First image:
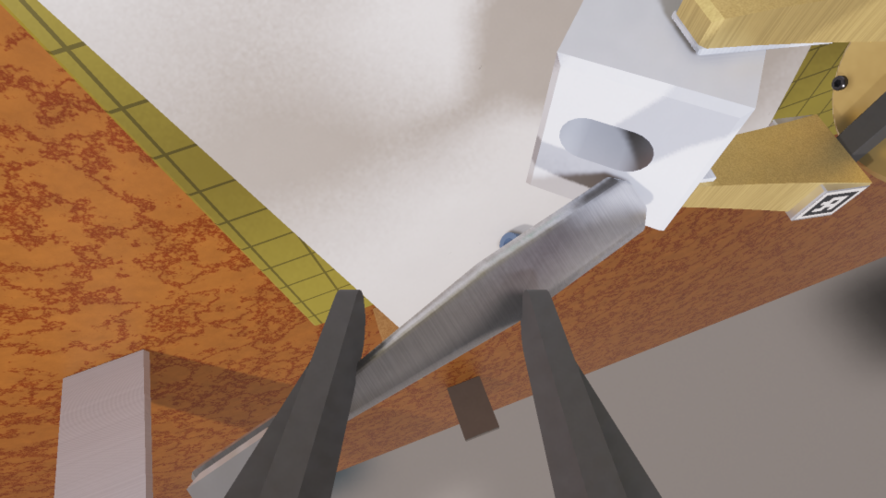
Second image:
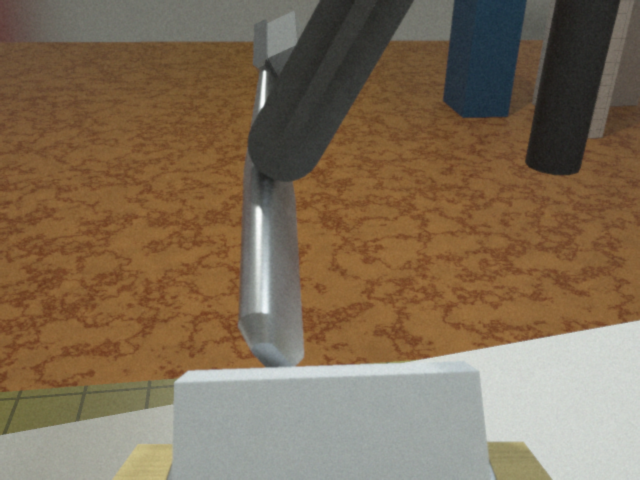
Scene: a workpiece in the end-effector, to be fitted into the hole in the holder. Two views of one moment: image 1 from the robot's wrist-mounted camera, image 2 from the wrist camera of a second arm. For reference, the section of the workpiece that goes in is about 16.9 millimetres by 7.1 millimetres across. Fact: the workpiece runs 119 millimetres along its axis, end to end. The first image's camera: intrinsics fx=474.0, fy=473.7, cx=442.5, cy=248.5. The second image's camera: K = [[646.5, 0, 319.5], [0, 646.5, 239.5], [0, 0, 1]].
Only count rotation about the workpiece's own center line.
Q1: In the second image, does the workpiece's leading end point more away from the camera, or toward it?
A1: toward
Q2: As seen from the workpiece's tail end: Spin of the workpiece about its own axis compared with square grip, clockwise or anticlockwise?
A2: clockwise
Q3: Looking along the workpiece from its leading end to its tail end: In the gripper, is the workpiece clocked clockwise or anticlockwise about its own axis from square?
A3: anticlockwise
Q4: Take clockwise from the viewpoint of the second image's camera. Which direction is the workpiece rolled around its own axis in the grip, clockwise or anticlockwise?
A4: anticlockwise
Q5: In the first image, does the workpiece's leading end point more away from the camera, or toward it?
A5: away
